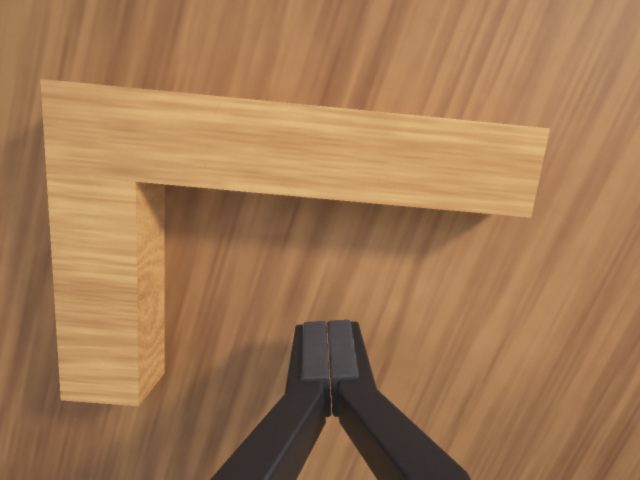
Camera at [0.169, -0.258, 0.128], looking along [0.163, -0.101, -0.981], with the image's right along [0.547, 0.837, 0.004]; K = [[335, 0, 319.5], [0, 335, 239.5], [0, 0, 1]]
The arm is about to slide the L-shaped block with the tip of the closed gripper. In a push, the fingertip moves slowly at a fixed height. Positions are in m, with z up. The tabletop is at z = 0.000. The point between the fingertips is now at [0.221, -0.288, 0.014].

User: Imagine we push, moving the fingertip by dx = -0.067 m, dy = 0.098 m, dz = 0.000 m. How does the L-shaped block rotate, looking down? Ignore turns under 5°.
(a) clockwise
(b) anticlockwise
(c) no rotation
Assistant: b

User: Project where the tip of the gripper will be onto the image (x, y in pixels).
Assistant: [479, 7]

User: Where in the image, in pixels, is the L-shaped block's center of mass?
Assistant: [231, 201]
